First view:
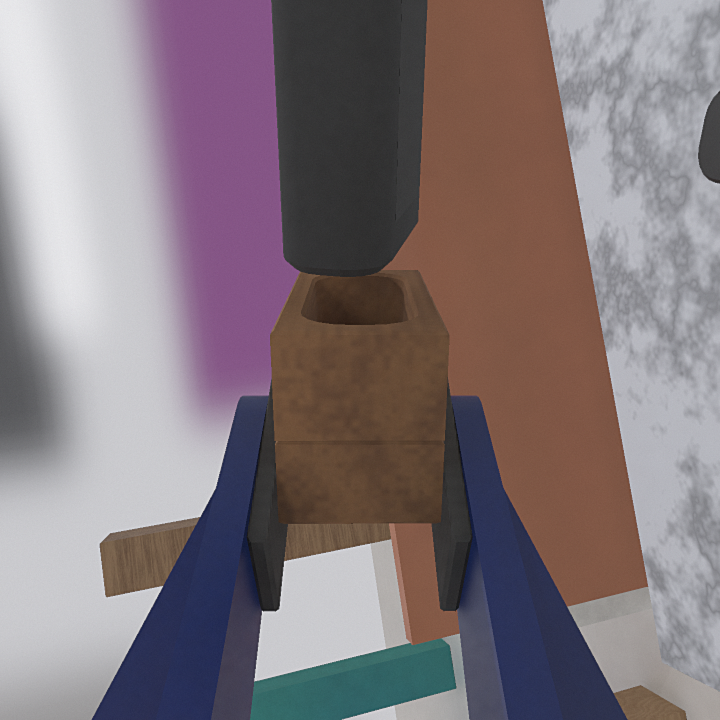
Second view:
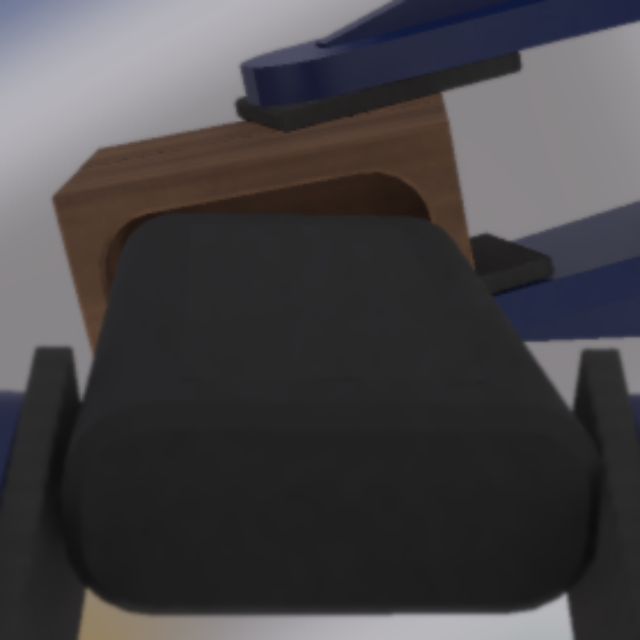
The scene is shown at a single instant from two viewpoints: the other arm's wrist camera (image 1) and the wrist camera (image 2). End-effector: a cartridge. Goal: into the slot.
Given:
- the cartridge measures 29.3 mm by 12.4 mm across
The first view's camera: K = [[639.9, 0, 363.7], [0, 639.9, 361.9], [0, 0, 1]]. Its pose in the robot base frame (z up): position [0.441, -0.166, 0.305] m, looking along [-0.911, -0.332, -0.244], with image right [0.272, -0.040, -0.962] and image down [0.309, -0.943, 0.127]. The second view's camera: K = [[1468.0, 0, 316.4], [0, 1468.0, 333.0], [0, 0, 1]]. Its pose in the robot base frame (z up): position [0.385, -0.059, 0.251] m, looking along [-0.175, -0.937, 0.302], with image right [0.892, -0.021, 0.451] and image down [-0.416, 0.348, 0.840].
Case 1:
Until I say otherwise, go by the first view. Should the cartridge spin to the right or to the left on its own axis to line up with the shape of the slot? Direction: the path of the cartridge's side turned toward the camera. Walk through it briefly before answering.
Across its tip, its midline runs from (319, 242) to (397, 247)
Matched to the slot, that would run from (317, 244) to (398, 244)
So it's rolled about 13° to the left
=> right
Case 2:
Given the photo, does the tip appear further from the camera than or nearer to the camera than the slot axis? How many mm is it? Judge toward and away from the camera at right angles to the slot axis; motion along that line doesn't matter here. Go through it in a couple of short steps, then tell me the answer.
The first view: tip at (358, 244), slot at (359, 294)
The second view: tip at (291, 283), slot at (269, 264)
Let g be the gap along the axis, d the offset away from the first view's camera, and s the offset to the right in the first view
s ≈ -0.2 mm
In the first view it looks 6.2 mm out along the axis: 0.98 g + 0.22 d = 6.2
In the second view it looks 2.2 mm across the axis (right is positive): -0.89 d - 0.45 s = 2.2
Solving: g = 6.9 mm, d = -2.4 mm
=> nearer, 2.4 mm
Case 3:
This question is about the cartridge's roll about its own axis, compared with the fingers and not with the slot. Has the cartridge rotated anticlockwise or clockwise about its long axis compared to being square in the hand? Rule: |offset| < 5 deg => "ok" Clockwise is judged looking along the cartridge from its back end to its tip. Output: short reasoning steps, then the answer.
Across its tip, its midline runs from (319, 242) to (397, 247)
Square in the fingers, that would run from (319, 242) to (397, 246)
So it's rolled about 2° clockwise
=> ok
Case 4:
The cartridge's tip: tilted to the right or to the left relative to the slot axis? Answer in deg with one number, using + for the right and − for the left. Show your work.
Tip at (358, 244)
20 mm back along its center line: (358, 70)
If it were straight, that would be at (357, 71)
The difference has a component of 0.6 px to the right
At about 8.72 px/mm, that's 0.6 / 8.72 = 0.1 mm
Its back end leans asin(0.1 / 20) = 0° that way
=> 0
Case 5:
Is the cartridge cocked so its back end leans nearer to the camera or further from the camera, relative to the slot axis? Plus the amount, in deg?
nearer, 6 deg
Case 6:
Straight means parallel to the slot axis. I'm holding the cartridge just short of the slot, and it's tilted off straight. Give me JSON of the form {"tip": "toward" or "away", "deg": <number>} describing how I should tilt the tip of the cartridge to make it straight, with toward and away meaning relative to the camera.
{"tip": "toward", "deg": 6}
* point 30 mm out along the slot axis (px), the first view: (359, 44)
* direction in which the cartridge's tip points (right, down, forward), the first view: [-0.01, 0.91, 0.42]
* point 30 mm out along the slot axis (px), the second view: (239, 376)
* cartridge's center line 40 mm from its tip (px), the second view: (324, 452)
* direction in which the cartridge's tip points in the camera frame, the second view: [-0.07, -0.29, 0.96]
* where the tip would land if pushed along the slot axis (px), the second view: (295, 261)
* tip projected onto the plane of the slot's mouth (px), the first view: (358, 298)
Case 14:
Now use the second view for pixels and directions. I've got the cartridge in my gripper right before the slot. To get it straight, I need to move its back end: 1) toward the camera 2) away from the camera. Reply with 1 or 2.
2
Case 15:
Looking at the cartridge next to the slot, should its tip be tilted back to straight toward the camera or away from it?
Its tip should be tilted back toward the camera.
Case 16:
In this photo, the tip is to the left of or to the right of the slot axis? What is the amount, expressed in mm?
right, 2.2 mm
